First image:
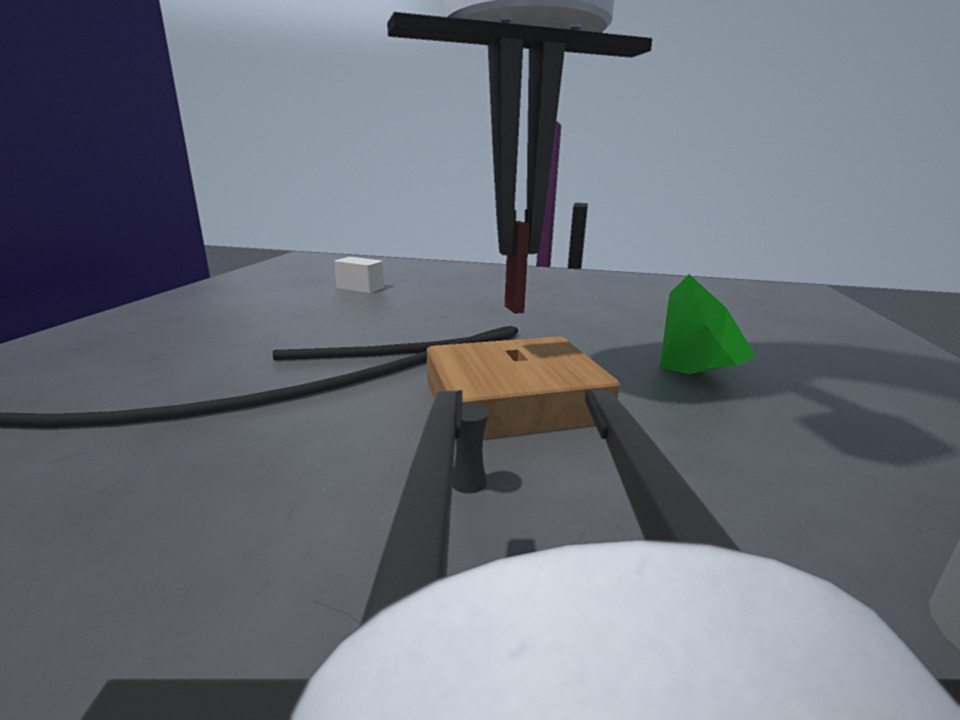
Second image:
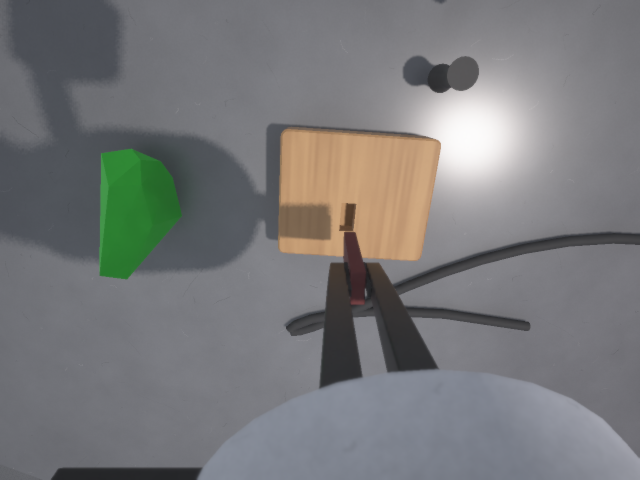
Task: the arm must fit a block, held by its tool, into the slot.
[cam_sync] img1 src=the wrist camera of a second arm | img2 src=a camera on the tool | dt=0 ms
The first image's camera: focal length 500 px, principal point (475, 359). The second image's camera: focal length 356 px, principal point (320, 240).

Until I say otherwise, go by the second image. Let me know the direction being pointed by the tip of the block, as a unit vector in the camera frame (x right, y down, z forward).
[0.01, -0.36, 0.93]
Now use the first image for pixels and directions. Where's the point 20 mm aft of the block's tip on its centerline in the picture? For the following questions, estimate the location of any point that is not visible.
(515, 275)
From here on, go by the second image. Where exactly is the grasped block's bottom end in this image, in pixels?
(349, 244)
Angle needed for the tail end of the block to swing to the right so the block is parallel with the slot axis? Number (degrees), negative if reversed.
0
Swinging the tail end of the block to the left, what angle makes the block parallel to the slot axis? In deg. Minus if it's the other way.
0
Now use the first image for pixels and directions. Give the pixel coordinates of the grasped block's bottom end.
(514, 310)
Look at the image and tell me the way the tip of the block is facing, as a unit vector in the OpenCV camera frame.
[-0.02, 0.93, 0.38]
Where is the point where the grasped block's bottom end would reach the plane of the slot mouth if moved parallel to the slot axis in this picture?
(512, 350)
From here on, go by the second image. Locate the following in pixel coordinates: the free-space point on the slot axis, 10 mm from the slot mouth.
(348, 222)
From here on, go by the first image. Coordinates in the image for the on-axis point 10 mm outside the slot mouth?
(517, 338)
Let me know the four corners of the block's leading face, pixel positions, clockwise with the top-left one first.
(504, 306), (514, 306), (524, 313), (514, 314)
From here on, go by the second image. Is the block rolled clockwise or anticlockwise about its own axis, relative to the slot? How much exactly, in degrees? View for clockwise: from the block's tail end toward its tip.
anticlockwise, 4°
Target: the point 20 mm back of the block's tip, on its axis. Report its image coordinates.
(352, 260)
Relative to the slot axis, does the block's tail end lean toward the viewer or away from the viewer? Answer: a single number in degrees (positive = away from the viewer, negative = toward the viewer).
0
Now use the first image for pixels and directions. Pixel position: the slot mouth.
(516, 355)
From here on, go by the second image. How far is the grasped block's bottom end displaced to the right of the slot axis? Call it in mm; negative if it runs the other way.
-2
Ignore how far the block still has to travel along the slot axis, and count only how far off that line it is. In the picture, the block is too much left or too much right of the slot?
Too much left
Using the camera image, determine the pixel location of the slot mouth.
(347, 217)
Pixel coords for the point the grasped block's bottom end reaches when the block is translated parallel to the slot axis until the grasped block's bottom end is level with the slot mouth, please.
(346, 229)
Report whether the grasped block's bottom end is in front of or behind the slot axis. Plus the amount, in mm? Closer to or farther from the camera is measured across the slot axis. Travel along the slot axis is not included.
behind, 7 mm
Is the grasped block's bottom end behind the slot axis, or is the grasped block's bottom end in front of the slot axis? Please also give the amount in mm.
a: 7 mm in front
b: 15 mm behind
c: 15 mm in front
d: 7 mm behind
d
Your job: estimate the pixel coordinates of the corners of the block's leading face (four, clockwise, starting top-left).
(343, 231), (355, 231), (354, 257), (343, 257)
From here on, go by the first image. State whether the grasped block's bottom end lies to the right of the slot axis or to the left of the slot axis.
left
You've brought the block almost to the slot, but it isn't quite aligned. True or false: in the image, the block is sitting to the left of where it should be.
True
